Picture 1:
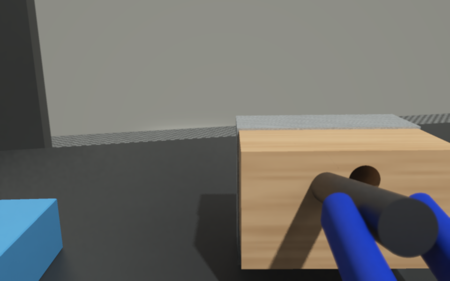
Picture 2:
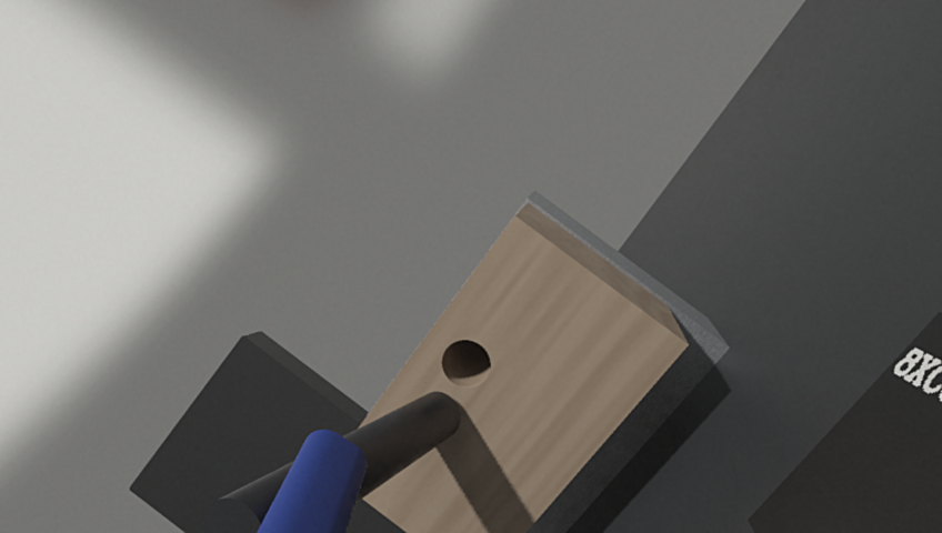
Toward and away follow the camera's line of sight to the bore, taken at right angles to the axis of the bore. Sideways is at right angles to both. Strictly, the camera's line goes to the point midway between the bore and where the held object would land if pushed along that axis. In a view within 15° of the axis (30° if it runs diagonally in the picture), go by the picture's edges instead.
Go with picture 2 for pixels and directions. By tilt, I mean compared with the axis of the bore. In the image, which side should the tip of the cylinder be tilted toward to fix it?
Left
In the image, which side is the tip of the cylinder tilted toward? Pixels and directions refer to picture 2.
Right
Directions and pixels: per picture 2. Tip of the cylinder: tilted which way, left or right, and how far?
14° to the right
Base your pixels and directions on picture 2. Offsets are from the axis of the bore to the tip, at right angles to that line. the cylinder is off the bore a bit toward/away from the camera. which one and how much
away, 16 mm
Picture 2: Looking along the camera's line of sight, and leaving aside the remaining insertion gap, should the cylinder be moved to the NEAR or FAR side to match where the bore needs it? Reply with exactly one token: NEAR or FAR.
NEAR
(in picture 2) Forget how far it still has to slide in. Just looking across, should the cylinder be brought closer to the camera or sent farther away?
closer
